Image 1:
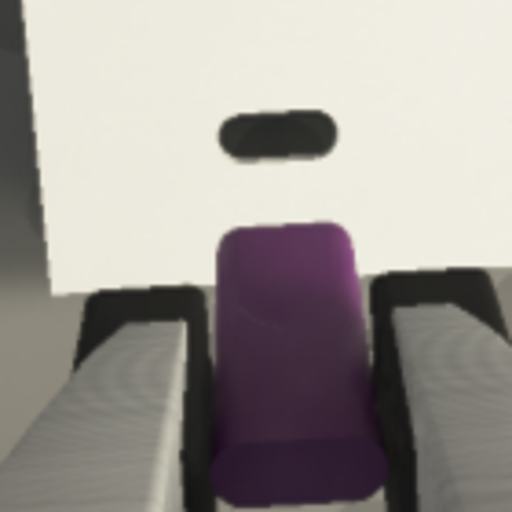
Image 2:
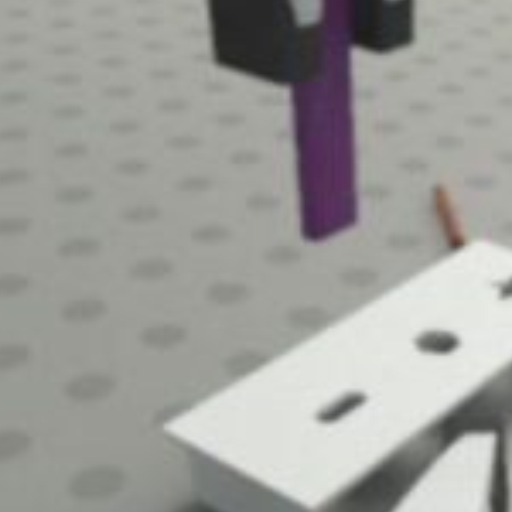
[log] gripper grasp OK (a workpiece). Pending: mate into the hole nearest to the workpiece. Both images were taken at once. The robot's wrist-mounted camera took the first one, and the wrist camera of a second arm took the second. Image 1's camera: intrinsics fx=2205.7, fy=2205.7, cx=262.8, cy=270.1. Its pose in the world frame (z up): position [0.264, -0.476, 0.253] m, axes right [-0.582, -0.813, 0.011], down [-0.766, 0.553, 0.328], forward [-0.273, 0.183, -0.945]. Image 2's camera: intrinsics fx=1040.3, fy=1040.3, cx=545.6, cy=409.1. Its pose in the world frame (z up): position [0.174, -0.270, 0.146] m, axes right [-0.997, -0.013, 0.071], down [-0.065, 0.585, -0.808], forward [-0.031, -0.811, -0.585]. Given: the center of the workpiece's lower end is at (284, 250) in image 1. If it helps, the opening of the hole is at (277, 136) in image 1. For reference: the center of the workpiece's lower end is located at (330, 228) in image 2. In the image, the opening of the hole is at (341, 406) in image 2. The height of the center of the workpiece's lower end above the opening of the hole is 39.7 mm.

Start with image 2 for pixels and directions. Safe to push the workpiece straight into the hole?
Yes. It's lined up and straight, so slide it straight in.
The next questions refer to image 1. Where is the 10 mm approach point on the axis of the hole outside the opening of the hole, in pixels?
(279, 162)
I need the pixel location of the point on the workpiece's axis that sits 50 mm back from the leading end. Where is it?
(298, 471)
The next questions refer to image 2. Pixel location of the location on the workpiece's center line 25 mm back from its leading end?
(322, 91)
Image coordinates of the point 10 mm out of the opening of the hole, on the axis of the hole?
(339, 365)
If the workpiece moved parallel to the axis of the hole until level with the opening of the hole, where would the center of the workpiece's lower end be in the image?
(340, 406)
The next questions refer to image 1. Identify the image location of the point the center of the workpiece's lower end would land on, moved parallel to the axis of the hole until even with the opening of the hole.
(277, 134)
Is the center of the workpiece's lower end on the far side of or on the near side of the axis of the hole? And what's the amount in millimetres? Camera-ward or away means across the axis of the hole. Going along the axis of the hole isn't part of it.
near side, 0.3 mm
